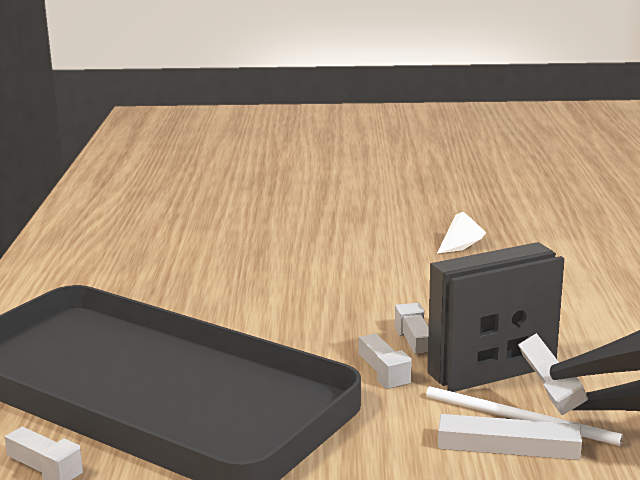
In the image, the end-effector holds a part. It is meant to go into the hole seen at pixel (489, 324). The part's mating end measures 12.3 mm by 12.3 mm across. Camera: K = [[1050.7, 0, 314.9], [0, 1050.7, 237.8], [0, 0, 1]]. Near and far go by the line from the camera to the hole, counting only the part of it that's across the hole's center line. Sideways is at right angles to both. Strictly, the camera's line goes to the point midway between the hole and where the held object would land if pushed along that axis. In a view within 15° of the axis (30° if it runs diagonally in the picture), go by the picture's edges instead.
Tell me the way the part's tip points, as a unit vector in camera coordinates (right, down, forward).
[-0.39, -0.62, 0.68]

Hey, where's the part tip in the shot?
(529, 343)

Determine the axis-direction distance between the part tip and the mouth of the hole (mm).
30

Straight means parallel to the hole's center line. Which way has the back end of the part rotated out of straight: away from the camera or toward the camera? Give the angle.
Away from the camera, 13.3°

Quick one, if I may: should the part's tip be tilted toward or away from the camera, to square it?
Away

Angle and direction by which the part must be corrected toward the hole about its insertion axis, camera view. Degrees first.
29.9° clockwise

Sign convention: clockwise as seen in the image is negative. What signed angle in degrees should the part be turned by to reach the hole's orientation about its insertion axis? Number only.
-29.9

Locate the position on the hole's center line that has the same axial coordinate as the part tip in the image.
(518, 346)

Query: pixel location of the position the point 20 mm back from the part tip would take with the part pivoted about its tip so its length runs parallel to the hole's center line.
(549, 358)

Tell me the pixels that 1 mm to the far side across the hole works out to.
1.3

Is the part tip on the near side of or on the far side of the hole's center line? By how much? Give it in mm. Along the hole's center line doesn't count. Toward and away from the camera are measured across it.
6 mm to the far side

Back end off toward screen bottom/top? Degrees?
Toward screen bottom, 13.8°

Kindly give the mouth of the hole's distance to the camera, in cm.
64.1 cm
